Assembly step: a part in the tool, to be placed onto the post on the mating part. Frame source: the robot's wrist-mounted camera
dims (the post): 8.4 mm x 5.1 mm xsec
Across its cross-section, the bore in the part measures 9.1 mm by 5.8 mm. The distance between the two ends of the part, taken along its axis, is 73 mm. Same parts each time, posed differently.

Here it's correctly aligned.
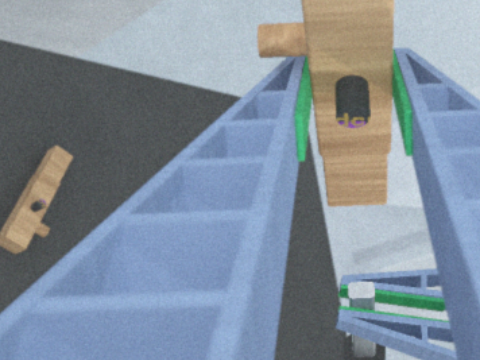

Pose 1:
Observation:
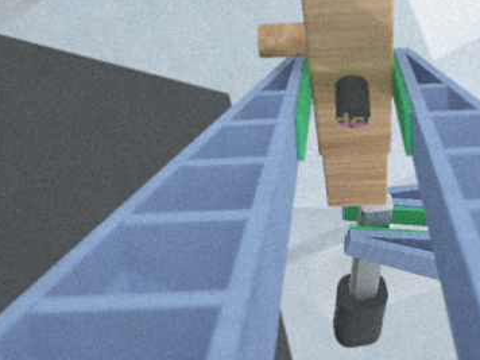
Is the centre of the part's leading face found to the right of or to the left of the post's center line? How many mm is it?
Left, 5.7 mm

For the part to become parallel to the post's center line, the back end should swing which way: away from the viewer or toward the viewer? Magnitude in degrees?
Away, 2 degrees

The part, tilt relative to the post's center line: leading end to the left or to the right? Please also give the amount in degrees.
Right, 5 degrees

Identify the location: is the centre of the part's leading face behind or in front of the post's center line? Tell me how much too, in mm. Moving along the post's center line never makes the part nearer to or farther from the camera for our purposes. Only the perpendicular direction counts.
In front, 1.6 mm

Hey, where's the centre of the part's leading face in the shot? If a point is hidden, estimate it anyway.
(356, 185)

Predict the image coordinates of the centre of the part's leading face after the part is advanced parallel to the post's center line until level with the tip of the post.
(354, 204)

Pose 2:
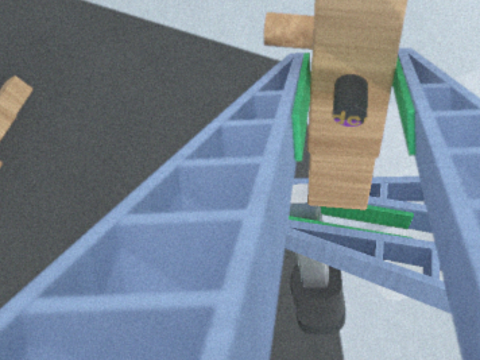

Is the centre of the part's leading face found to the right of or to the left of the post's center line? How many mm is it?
Right, 9.5 mm

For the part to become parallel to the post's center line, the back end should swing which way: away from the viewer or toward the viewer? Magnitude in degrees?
Toward, 1 degree

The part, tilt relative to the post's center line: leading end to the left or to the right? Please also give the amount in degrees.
Left, 6 degrees

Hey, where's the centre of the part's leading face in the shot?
(338, 187)

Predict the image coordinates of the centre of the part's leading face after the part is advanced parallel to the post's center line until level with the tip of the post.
(338, 190)

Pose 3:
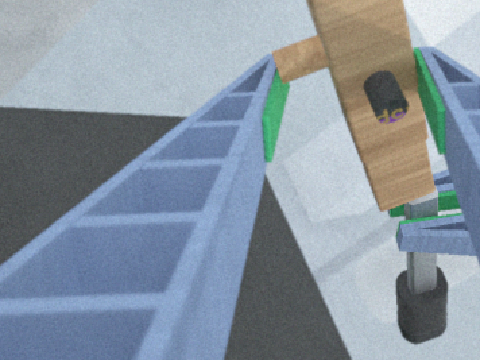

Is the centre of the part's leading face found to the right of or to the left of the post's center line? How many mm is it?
Left, 5.2 mm

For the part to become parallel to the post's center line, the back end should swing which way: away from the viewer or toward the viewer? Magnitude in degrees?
Away, 1 degree

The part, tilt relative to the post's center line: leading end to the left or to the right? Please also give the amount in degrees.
Right, 6 degrees

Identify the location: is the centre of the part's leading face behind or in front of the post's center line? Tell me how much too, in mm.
In front, 2.1 mm

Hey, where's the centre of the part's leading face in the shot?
(400, 183)

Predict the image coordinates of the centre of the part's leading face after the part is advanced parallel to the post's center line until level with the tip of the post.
(401, 199)

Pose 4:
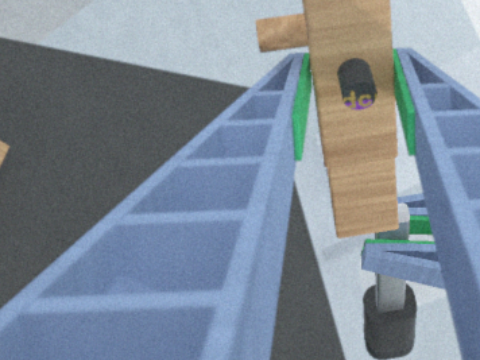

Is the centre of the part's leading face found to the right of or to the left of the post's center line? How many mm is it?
Left, 6.8 mm

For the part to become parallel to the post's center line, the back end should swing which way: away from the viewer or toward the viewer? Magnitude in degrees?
Toward, 13 degrees

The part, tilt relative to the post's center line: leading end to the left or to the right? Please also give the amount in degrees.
Right, 3 degrees

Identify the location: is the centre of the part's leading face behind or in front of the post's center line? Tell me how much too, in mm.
In front, 2.7 mm

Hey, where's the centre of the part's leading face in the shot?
(364, 215)

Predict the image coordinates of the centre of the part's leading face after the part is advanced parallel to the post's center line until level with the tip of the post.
(364, 223)

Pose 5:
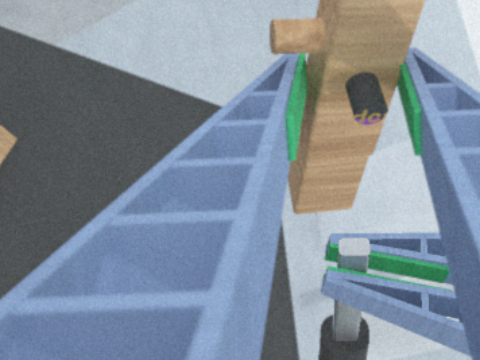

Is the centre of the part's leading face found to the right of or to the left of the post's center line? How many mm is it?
Left, 10.3 mm

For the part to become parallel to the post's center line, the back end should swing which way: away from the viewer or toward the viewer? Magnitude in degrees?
0 degrees

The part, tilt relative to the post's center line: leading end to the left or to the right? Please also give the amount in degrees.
Left, 7 degrees

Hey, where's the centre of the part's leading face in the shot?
(319, 192)

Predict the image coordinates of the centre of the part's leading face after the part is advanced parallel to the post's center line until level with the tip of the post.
(317, 244)

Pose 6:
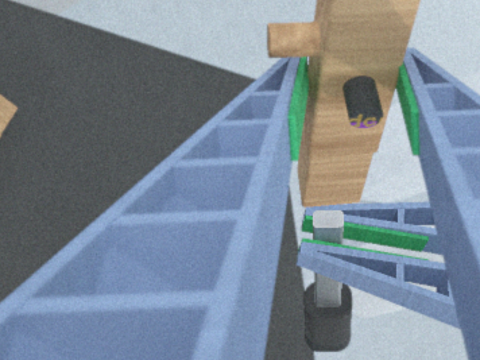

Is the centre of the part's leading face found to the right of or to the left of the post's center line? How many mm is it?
0.0 mm

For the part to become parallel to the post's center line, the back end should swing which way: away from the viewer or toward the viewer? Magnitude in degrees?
0 degrees

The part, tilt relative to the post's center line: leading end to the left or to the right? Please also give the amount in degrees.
Left, 6 degrees

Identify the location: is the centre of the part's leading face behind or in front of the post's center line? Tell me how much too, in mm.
In front, 0.3 mm

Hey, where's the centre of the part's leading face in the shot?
(328, 184)

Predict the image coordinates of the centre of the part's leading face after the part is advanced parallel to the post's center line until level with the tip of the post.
(328, 219)

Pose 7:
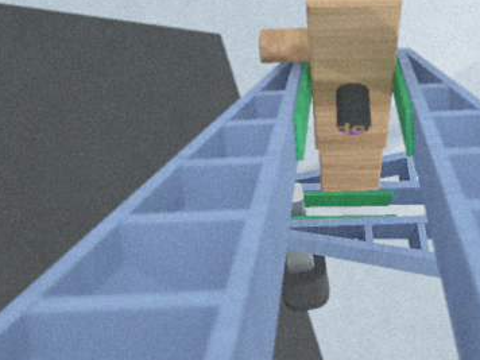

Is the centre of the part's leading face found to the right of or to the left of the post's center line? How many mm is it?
Right, 16.7 mm

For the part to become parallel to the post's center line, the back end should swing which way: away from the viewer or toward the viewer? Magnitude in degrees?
0 degrees

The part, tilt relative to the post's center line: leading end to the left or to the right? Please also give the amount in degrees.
Left, 1 degree

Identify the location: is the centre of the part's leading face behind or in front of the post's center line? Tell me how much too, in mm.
Behind, 3.2 mm

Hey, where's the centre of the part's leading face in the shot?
(349, 170)

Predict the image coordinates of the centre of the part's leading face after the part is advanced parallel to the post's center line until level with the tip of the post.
(349, 174)
